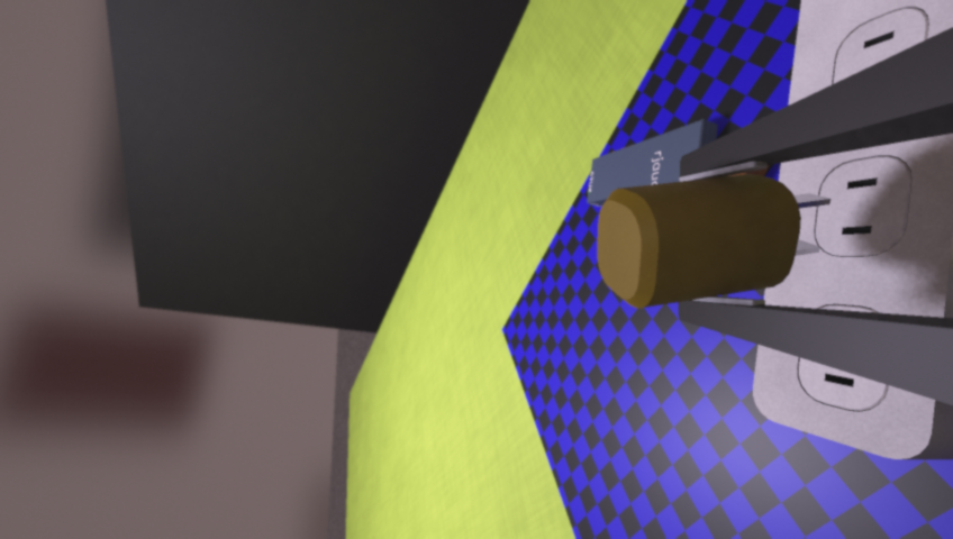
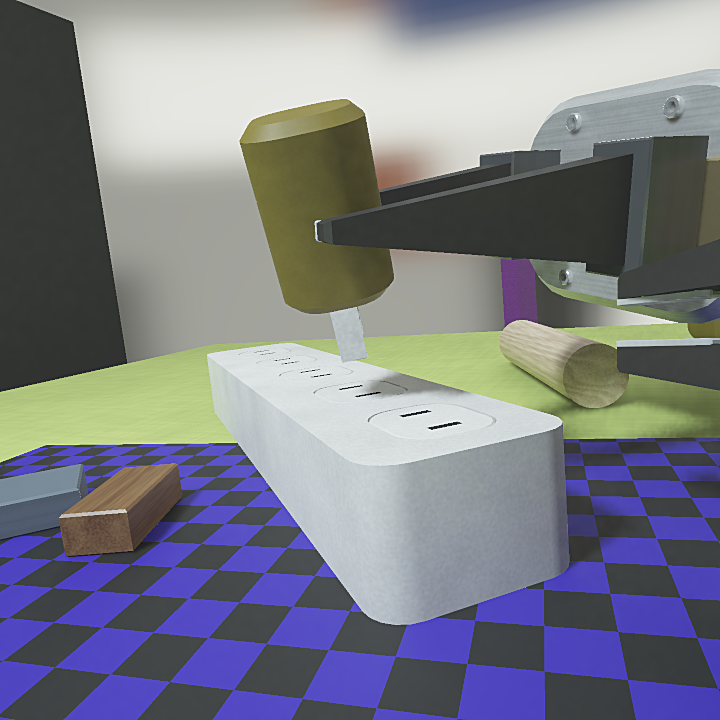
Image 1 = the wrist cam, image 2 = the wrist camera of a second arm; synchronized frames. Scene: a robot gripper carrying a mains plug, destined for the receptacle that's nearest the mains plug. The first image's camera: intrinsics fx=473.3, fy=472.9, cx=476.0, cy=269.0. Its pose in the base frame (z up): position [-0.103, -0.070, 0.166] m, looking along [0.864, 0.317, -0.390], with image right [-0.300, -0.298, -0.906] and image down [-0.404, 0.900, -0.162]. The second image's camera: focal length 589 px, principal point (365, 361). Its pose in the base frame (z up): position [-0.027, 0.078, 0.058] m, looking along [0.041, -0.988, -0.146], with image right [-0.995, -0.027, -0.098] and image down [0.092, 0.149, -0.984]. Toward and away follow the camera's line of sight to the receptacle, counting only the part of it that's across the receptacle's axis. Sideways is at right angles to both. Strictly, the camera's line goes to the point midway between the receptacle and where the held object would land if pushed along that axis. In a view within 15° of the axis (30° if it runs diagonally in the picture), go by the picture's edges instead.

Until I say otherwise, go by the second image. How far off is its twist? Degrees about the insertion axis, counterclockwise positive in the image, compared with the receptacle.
-20
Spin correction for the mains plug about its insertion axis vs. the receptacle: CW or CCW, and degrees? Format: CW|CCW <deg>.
CCW 20
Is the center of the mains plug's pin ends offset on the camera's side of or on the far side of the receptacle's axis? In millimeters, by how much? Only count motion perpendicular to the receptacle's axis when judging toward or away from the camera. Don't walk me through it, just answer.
Camera's side, 7 mm
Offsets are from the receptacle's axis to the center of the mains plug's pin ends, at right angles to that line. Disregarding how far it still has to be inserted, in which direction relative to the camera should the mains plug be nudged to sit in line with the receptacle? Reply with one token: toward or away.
away
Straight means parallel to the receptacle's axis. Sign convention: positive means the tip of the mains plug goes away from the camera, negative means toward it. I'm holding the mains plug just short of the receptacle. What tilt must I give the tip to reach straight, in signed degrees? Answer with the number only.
-21
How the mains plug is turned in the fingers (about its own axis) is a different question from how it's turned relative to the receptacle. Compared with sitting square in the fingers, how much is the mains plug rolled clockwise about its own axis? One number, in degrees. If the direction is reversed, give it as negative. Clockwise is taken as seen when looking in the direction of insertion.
+21
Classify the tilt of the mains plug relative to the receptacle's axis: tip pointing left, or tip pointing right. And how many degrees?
Right, 6 deg
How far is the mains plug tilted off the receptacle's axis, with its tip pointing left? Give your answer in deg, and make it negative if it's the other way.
-6
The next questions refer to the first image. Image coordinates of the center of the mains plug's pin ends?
(815, 222)
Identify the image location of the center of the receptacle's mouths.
(859, 206)
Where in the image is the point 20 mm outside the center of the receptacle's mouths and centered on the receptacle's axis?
(811, 189)
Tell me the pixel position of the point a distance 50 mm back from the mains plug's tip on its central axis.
(639, 246)
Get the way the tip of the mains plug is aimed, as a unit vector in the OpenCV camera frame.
[0.98, -0.13, 0.17]
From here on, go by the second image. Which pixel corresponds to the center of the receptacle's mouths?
(359, 390)
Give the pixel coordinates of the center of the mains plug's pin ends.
(353, 347)
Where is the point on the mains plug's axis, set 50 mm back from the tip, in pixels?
(306, 141)
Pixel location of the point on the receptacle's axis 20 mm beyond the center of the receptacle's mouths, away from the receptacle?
(351, 315)
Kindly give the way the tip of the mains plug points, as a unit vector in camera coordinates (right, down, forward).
[0.19, 0.86, 0.48]
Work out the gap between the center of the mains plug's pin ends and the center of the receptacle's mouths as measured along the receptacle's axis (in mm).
13 mm
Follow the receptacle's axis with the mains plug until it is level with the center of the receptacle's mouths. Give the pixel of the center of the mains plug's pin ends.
(358, 396)
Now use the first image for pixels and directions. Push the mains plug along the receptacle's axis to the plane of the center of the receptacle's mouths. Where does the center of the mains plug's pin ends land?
(844, 231)
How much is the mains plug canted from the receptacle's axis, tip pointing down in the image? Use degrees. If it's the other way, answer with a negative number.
-21
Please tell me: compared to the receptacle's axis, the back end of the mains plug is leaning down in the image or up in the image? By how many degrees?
Down, 21 deg
